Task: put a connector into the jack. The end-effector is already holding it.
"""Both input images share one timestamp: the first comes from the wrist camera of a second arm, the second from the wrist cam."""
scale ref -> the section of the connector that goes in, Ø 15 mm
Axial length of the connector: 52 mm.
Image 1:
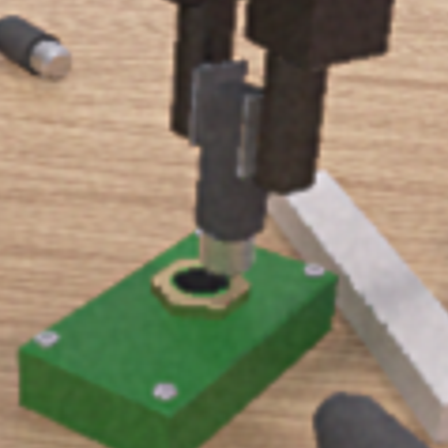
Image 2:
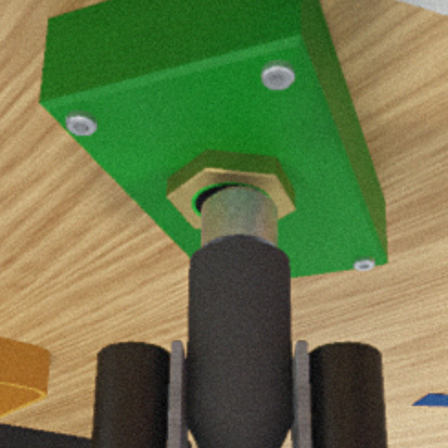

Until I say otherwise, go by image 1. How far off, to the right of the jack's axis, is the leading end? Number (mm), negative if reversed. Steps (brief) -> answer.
Leading end at [225, 267], jack at [200, 281]
Gap along the axis ≈ 3.2 mm
Pushed straight in, it lands at [224, 277]
Its miss has a component of 23.2 px to the right
Scale that way ≈ 3.64 px/mm
Offset = 23.2 / 3.64 = 6.4 mm
So: 6.4

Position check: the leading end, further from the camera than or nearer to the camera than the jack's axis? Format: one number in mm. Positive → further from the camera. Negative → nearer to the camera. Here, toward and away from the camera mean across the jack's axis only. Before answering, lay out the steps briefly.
Image 1: leading end at [225, 267], jack at [200, 281]
Image 2: leading end at [239, 201], jack at [231, 204]
Let g be the gap along the axis, d the offset away from image 1's camera, and s the offset to the right in image 1
s ≈ 6.4 mm
In image 1 it looks 4.2 mm out along the axis: 0.86 g + 0.51 d - 0.01 s = 4.2
In image 2 it looks -0.7 mm out along the axis: 0.86 g - 0.3 d - 0.4 s = -0.7
Solving: g = 3.2 mm, d = 3.0 mm
So: 3.0

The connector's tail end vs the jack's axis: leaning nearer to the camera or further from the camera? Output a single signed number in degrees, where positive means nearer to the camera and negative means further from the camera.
0
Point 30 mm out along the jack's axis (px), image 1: [205, 182]
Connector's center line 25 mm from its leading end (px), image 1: [232, 185]
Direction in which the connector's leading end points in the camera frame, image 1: [-0.02, 0.90, 0.44]
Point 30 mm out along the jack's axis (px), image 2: [229, 340]
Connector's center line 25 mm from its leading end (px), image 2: [239, 317]
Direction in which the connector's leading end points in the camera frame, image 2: [0.00, -0.95, 0.31]
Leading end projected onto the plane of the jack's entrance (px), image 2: [239, 187]

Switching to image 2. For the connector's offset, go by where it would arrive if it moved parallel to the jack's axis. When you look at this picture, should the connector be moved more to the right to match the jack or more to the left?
left

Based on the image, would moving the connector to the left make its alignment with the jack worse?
No
